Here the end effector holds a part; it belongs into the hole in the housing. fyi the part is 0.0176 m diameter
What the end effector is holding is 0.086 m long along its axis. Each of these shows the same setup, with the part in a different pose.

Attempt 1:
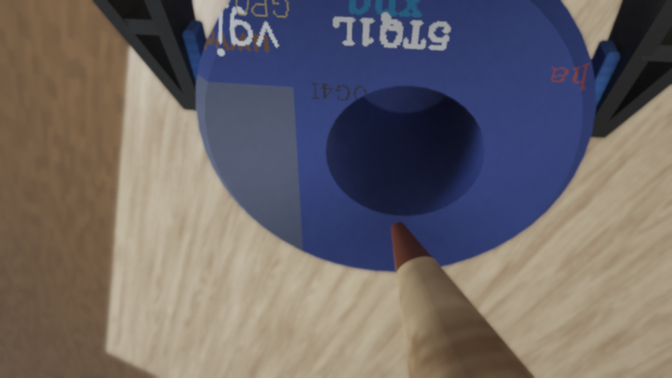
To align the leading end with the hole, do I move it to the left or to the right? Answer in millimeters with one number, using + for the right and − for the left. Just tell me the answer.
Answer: +1

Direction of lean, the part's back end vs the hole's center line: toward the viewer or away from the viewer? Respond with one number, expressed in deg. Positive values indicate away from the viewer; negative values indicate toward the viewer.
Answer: +8.7

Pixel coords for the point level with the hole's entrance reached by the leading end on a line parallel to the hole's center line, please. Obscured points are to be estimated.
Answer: (399, 167)

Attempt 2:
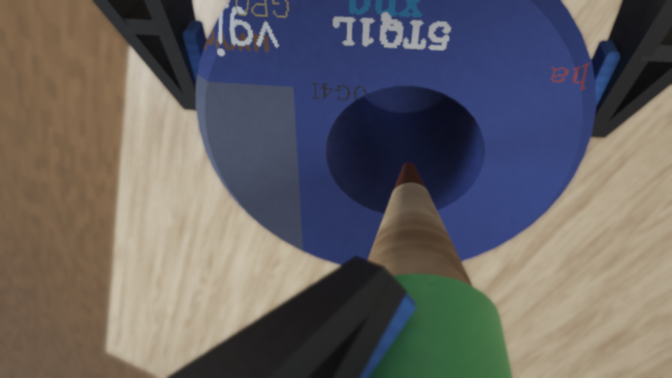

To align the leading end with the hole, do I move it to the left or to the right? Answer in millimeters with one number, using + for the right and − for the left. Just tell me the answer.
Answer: -1

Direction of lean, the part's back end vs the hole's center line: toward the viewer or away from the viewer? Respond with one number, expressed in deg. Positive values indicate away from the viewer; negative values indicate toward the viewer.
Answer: +1.2

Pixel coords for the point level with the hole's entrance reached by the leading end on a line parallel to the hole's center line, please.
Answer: (408, 166)

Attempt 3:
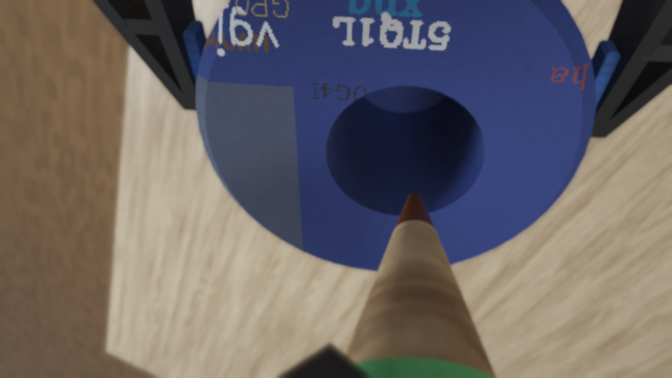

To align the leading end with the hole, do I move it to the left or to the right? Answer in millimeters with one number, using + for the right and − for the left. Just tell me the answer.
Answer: -2

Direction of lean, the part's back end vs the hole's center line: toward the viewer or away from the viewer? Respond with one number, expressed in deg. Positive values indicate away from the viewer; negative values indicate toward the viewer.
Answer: -0.1

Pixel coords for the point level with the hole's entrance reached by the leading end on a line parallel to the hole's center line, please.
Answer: (414, 147)
